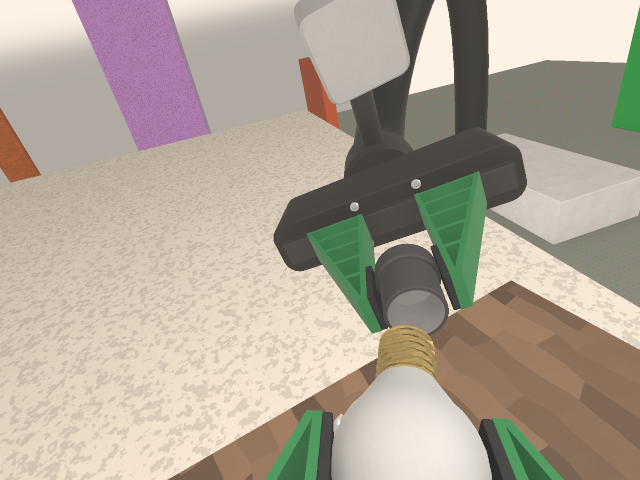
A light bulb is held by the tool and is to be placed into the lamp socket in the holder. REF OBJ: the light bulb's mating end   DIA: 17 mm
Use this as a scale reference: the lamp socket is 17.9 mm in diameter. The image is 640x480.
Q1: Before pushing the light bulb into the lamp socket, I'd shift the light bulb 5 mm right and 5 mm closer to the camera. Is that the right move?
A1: Not yet. Swing the light bulb's rear end 7 degrees right, pivoting on its leading end. Then make that move, and slide it straight in.
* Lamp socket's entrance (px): (415, 313)
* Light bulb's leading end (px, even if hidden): (405, 345)
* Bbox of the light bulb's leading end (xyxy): [380, 325, 431, 363]
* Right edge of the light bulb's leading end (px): (431, 343)
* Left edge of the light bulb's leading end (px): (381, 346)
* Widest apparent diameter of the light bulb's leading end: 51 px
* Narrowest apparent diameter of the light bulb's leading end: 38 px
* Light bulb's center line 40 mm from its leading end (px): (407, 477)
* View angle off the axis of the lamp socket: 38 degrees
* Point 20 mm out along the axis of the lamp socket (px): (427, 360)
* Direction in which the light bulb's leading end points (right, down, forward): [0.20, -0.45, 0.87]
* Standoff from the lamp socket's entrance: 7 mm
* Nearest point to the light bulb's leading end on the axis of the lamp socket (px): (419, 329)
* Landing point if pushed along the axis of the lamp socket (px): (402, 329)
